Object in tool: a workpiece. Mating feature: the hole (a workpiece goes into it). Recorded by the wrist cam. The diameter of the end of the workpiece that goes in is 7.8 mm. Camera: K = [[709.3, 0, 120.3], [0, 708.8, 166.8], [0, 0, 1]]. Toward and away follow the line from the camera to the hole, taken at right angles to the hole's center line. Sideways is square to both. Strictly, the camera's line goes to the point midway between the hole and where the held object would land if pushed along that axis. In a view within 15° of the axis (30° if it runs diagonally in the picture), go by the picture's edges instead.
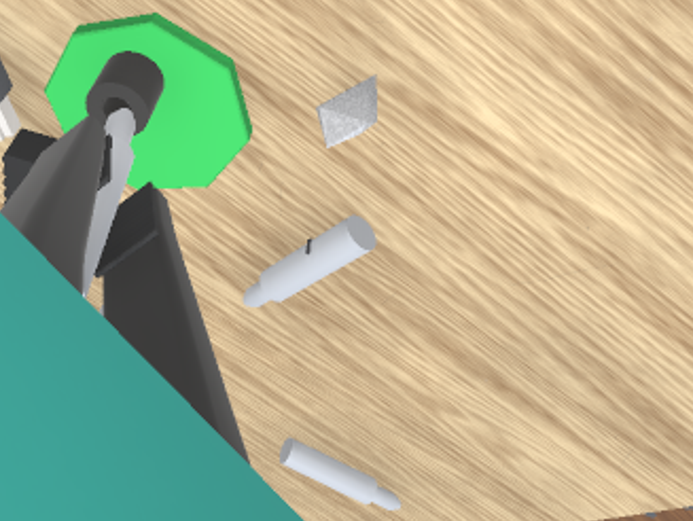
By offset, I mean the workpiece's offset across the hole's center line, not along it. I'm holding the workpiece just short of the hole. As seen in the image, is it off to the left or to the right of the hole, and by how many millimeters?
To the right, 2.5 mm
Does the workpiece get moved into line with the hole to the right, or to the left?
left
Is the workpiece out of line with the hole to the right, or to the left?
right
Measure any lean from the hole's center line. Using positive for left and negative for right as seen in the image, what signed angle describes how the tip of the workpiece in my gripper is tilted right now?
5°
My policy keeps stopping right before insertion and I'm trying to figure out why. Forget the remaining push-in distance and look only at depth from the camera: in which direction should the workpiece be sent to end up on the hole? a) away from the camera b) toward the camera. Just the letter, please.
a
